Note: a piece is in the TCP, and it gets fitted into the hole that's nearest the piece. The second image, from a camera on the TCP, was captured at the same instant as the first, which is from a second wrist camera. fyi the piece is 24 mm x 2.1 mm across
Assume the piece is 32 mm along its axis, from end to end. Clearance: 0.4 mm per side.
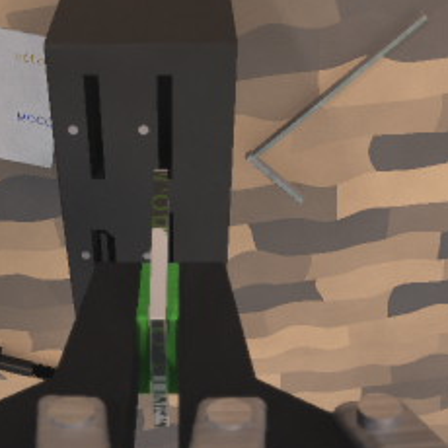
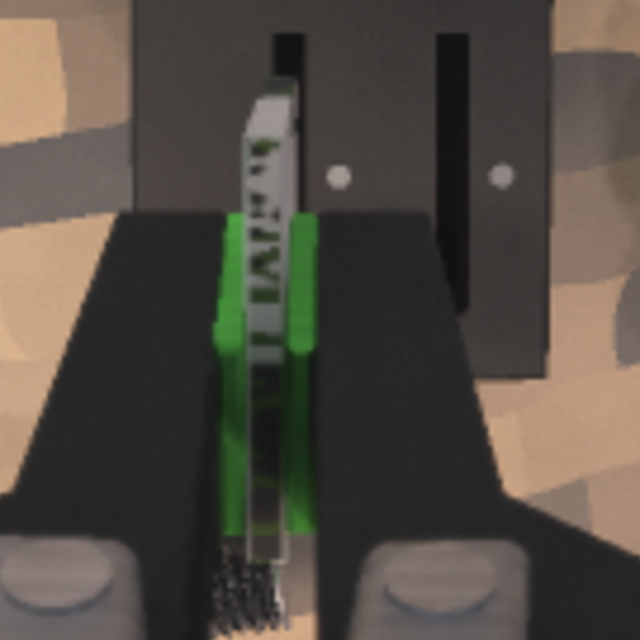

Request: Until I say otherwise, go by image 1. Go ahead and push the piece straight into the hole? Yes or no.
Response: Yes. It's lined up and straight, so slide it straight in.
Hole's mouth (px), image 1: x=165, y=129
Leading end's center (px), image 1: x=162, y=227
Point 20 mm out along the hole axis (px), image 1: x=163, y=189
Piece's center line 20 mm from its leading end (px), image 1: x=160, y=314
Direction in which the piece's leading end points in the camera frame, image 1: [-0.01, -0.55, 0.84]
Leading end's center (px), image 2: x=282, y=243
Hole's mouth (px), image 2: x=289, y=176
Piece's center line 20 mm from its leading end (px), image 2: x=272, y=306
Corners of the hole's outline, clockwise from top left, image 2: x=272, y=33, x=306, y=33, x=307, y=314, x=273, y=314
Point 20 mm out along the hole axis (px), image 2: x=285, y=216
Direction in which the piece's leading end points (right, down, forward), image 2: [0.01, -0.01, 1.00]
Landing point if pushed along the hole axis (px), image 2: x=289, y=176
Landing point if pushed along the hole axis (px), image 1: x=165, y=128
